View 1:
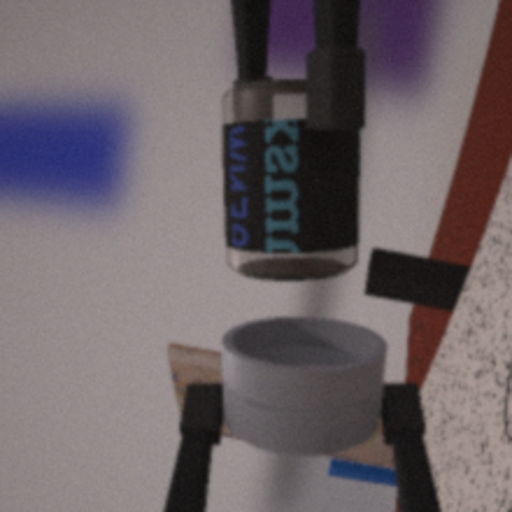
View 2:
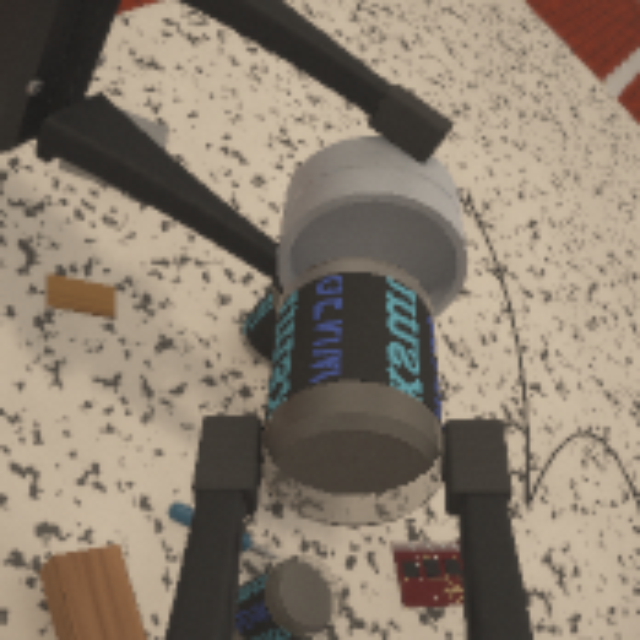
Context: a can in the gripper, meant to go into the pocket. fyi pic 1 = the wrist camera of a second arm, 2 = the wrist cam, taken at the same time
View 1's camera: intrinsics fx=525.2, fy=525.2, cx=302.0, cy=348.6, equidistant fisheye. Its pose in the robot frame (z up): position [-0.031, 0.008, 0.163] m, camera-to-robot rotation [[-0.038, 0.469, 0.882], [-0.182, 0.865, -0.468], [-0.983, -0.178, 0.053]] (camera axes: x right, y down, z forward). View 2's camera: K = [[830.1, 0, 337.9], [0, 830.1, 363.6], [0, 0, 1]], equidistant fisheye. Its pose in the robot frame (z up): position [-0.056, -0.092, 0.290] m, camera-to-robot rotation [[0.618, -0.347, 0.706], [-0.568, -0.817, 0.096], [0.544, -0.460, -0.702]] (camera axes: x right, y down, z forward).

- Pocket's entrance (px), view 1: (304, 339)
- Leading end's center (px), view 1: (292, 267)
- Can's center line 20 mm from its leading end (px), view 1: (291, 186)
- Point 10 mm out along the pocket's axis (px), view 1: (306, 303)
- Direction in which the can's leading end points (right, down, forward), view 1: [0.01, 0.93, 0.36]
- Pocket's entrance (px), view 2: (372, 269)
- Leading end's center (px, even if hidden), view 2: (354, 311)
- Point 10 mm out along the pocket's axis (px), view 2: (373, 299)
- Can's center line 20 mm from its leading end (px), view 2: (353, 381)
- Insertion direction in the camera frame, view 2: [0.02, -0.75, 0.67]
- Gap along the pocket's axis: 20.7 mm
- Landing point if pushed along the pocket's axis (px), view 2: (355, 247)
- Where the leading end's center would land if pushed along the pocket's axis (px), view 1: (290, 347)

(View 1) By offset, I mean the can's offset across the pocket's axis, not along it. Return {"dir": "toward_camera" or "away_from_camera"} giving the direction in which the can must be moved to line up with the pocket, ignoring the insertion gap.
{"dir": "away_from_camera"}

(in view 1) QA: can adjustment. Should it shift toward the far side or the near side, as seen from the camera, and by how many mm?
Far side, 6.6 mm

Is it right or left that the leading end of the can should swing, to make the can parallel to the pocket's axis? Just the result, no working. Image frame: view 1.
Left

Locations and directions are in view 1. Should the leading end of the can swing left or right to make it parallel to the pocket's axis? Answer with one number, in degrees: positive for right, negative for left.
-2.5

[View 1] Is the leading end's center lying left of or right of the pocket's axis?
Left

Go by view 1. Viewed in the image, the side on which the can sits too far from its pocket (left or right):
Left

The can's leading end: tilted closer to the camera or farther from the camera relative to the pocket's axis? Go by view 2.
Farther

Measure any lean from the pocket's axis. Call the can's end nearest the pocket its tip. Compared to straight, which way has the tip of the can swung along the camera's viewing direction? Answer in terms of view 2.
Away from the camera
